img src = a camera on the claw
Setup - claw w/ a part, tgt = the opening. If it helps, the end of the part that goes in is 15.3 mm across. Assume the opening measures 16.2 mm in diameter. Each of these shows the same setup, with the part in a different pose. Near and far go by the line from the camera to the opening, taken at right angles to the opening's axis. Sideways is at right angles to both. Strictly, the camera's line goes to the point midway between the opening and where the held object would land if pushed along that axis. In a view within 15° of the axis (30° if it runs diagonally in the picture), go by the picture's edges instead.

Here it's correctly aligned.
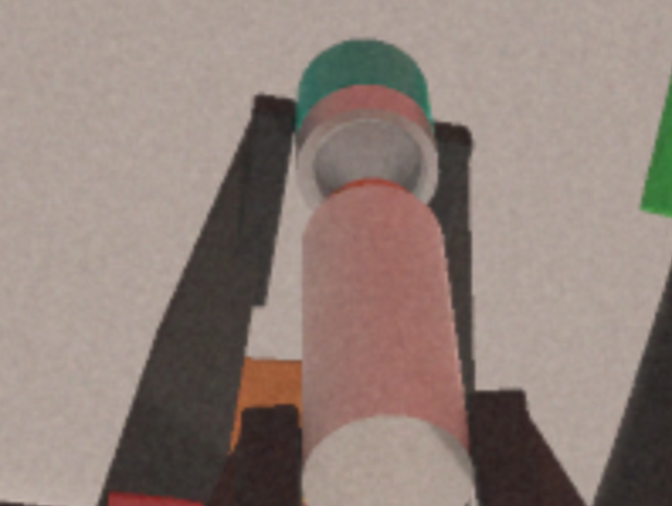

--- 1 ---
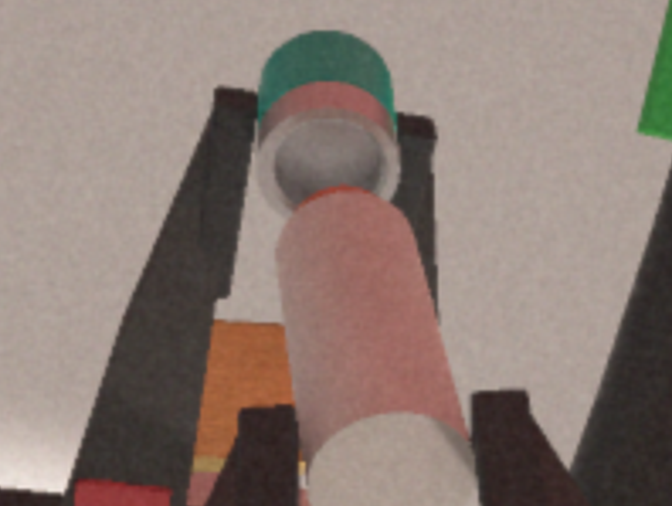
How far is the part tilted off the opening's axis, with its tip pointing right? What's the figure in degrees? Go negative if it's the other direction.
-5
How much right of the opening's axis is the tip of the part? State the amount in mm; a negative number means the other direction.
+2
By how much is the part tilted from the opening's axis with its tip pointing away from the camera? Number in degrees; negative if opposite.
+4
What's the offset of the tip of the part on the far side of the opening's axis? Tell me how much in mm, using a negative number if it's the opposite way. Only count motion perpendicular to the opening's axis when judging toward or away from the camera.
+2
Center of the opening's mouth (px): (327, 171)
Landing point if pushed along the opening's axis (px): (338, 180)
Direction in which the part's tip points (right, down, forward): [-0.11, -0.63, 0.77]

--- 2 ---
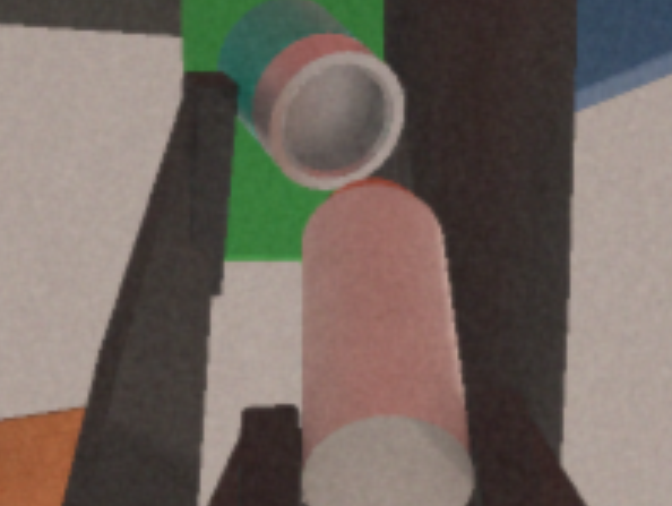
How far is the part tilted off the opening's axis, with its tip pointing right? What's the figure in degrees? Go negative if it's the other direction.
+19
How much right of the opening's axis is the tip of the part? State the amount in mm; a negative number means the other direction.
-6
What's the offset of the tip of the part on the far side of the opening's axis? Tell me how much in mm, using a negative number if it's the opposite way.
+7
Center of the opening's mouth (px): (337, 122)
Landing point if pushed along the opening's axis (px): (332, 179)
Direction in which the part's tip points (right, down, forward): [-0.03, -0.66, 0.75]

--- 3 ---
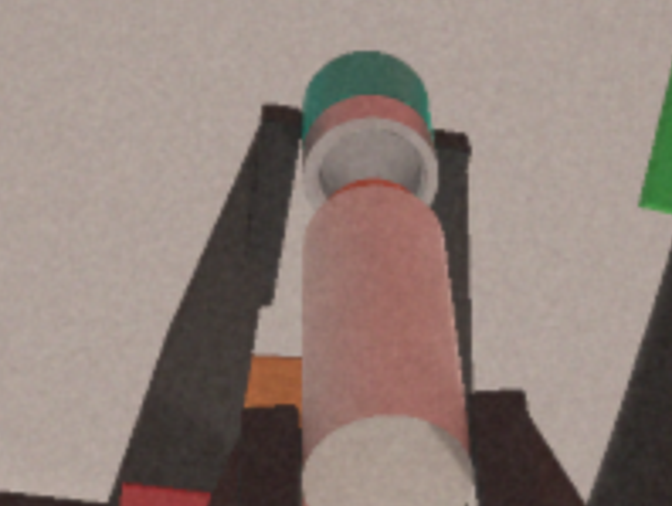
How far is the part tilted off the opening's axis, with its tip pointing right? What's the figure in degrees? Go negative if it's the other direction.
0
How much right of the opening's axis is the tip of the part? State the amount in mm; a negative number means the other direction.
0
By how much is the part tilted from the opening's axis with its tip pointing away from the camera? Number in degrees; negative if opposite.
0
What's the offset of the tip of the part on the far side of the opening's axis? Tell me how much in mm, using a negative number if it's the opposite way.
-7
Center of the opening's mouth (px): (370, 179)
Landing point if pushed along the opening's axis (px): (366, 142)
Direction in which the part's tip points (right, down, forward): [-0.02, -0.65, 0.76]

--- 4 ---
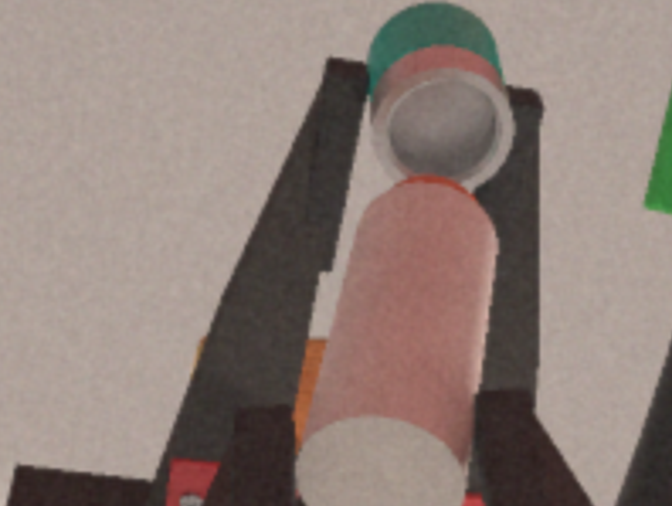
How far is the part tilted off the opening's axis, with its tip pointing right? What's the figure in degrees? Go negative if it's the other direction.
+10
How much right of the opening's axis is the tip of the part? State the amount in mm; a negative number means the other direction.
-3
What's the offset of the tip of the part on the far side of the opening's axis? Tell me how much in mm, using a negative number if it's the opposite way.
+3
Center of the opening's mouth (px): (442, 133)
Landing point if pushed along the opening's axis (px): (422, 153)
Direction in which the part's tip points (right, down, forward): [0.15, -0.66, 0.74]

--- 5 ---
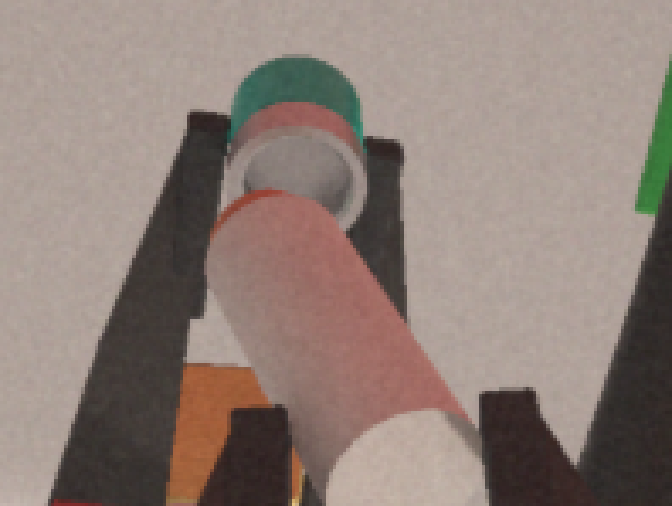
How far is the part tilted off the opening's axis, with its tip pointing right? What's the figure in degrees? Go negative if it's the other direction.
-19
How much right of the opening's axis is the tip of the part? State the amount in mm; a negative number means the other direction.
-5
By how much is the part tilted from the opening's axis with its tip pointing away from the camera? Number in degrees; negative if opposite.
+1
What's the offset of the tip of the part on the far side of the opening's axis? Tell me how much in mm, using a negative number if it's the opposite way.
-3
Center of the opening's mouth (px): (296, 188)
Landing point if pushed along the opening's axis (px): (263, 169)
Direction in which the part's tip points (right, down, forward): [-0.35, -0.61, 0.71]

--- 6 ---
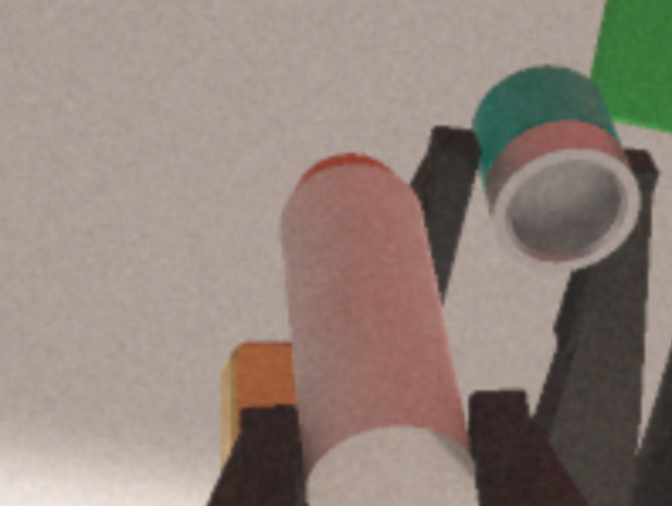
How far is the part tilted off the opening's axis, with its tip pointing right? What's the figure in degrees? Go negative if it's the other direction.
0
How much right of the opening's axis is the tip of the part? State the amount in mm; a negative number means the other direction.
-30
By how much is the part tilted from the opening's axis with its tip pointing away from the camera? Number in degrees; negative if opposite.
-2
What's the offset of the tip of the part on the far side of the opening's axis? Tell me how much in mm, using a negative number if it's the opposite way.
-12
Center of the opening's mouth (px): (566, 212)
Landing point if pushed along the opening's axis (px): (346, 194)
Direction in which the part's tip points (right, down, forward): [-0.10, -0.72, 0.68]

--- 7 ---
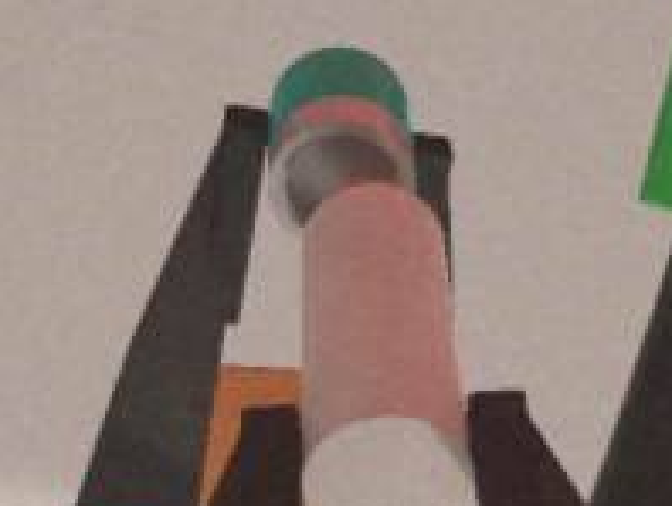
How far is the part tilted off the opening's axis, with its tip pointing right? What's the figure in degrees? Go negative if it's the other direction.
0
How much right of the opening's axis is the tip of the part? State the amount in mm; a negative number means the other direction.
+4
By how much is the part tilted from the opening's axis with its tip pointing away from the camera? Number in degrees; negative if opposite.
0
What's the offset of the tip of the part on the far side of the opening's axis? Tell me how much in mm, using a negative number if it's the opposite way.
+3
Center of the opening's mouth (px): (341, 187)
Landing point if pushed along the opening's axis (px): (369, 204)
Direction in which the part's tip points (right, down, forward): [-0.03, -0.66, 0.75]
